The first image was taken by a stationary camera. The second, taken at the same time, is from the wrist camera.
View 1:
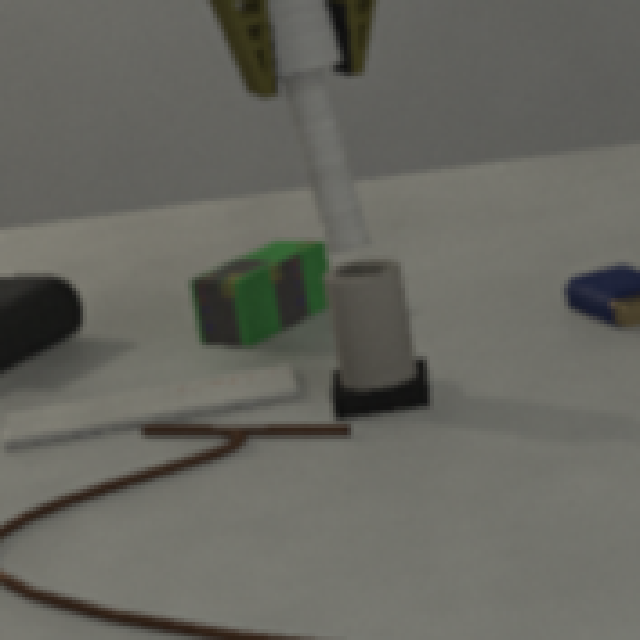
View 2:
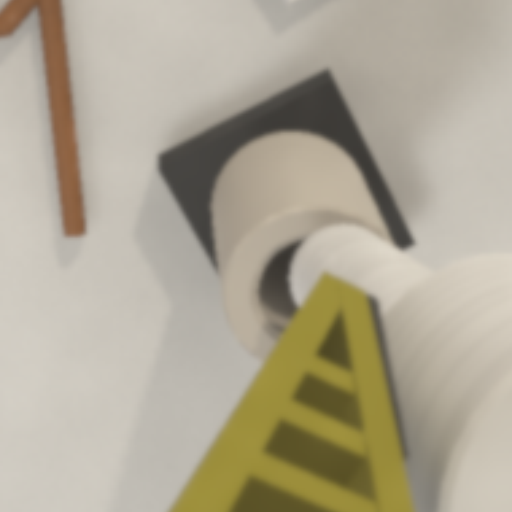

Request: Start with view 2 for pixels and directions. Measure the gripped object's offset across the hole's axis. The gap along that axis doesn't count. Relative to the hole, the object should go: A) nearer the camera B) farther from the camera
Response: B
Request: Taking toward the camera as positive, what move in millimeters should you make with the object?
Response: -3.0 mm
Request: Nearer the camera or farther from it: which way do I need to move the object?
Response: Farther from it.
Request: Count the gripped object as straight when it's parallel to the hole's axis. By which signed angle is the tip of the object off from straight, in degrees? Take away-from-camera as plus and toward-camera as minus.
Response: +8°
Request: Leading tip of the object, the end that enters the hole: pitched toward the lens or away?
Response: Away
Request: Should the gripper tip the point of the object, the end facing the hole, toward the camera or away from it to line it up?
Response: Toward the camera
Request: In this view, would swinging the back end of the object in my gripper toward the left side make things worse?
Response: No
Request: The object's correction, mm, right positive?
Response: -3.3 mm
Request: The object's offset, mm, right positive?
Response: 3.3 mm
